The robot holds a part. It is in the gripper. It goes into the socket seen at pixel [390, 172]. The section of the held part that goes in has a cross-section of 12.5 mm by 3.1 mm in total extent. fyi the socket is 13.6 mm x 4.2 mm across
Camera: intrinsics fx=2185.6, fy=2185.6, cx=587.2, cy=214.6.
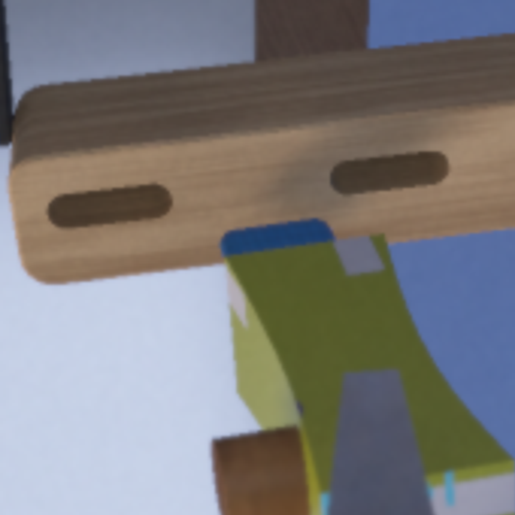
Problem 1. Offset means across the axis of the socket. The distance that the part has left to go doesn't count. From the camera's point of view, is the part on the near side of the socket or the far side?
The far side.
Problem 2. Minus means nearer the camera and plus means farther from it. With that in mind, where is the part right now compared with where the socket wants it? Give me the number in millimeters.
+4 mm
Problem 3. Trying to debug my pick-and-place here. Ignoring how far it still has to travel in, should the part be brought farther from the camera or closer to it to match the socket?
Closer
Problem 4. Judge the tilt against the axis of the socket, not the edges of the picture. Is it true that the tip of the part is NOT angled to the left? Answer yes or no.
no
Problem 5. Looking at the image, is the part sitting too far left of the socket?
Yes
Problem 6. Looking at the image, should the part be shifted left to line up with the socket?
No
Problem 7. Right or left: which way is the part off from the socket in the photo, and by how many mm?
Left, 14 mm
